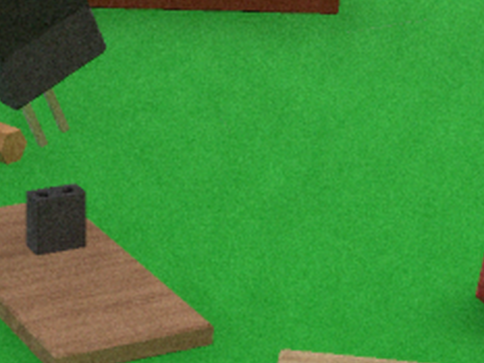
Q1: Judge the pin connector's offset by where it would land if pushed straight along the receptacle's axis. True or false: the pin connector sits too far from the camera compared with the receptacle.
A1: True
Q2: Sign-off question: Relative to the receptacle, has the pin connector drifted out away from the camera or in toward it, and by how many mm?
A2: Out away from the camera, 3.1 mm
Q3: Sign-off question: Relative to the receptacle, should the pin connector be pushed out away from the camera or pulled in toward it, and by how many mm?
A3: In toward the camera, 3.1 mm
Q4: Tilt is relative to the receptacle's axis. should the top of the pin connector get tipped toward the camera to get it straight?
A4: no
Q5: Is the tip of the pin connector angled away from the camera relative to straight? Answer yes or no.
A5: yes
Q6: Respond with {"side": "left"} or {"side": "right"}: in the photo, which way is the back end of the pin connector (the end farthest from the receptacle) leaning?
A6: {"side": "left"}
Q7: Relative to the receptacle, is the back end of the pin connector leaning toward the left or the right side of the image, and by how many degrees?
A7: Toward the left side, 22 degrees
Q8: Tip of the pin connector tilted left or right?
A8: Right
